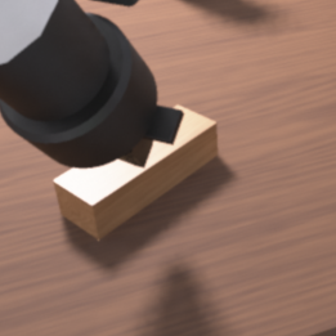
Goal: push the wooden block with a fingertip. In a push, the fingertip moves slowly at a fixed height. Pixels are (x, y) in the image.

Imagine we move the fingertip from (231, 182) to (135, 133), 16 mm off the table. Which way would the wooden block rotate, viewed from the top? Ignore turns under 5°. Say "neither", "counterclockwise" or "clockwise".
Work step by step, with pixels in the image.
In the image, it goes mostly left.
The center of mass is at (141, 166).
The push's line passes above the center of mass.
Pushing left, above the center of mass, turns it counterclockwise.
Answer: counterclockwise
